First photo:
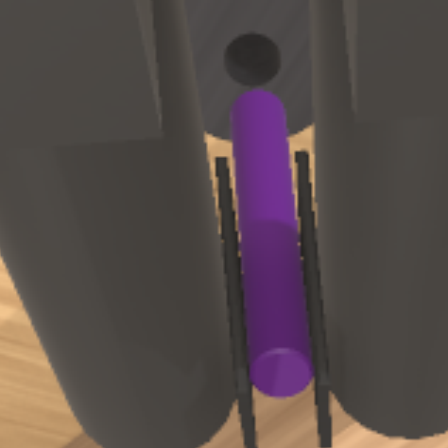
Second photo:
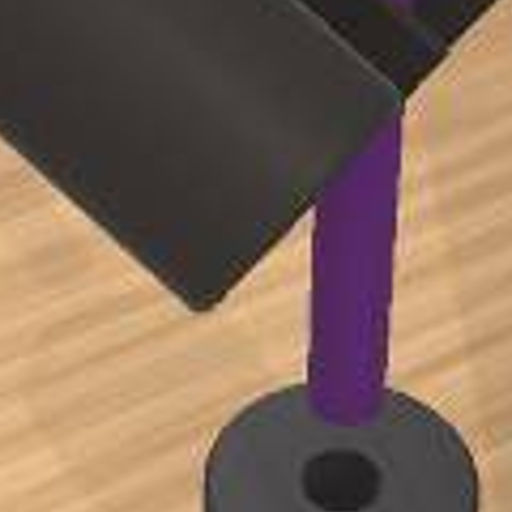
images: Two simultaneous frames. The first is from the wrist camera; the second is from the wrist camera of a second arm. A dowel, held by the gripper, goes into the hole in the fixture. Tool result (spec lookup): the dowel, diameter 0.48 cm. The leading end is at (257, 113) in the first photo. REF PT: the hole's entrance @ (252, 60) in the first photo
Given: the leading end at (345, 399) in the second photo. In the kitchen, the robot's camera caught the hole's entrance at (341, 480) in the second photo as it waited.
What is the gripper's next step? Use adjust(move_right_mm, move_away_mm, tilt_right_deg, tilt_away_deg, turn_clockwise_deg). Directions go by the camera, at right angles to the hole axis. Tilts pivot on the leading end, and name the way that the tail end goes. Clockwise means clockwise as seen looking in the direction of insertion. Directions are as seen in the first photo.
adjust(0.0, 0.0, 0, 0, 0)
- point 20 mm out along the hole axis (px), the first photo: (265, 196)
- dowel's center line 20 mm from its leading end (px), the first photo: (271, 259)
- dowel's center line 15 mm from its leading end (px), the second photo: (354, 234)
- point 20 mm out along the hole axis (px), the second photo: (352, 271)
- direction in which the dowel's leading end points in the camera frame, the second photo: [0.08, 0.68, 0.73]
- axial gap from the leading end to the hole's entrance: 8.2 mm
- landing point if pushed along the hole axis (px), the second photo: (341, 480)
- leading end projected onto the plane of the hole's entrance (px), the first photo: (252, 60)
